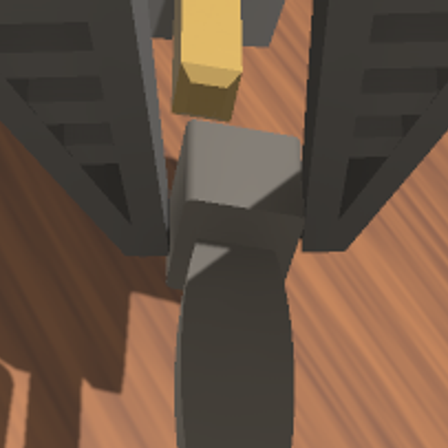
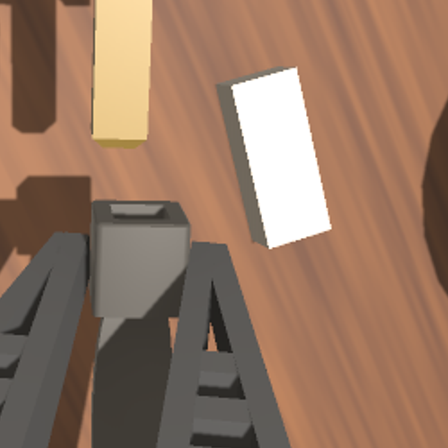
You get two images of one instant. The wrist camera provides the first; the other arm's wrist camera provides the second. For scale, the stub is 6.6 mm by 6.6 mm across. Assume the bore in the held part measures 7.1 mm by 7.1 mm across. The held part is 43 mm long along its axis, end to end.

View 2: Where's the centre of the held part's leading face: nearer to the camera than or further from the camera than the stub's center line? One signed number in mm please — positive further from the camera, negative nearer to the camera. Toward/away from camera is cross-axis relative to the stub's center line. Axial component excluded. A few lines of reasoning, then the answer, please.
View 2: leading end at [139, 211], stub at [117, 145]
View 1: leading end at [233, 172], stub at [206, 100]
Let g be the gap along the axis, d the offset away from view 2's camera, and s the offset to the right in view 2
s ≈ 3.0 mm
In view 2 it looks 8.4 mm out along the axis: 0.98 g - 0.19 d = 8.4
In view 1 it looks 7.1 mm out along the axis: 0.59 g + 0.81 d + 0.08 s = 7.1
Solving: g = 8.9 mm, d = 2.0 mm
=> 2.0
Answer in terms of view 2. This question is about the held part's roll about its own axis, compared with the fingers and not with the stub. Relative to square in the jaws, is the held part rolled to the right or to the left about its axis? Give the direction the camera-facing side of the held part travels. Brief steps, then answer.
Across its leading end, its midline runs from [93, 211] to [185, 212]
Square in the fingers, that would run from [94, 208] to [185, 215]
So it's rolled about 13° to the right
=> Right
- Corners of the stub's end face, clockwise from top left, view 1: [191, 82], [227, 88], [220, 118], [185, 112]
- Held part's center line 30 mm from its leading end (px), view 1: [234, 390]
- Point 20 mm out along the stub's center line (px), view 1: [205, 227]
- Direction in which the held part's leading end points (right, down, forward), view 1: [0.00, -0.82, 0.57]
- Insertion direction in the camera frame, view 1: [0.00, -0.81, 0.58]
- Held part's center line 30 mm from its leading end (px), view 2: [130, 425]
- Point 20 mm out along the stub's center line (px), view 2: [113, 298]
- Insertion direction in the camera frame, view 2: [0.03, -0.97, -0.25]
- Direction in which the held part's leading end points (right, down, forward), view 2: [0.04, -0.96, -0.27]
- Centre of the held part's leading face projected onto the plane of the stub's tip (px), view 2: [142, 143]
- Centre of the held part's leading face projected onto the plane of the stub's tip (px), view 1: [232, 118]
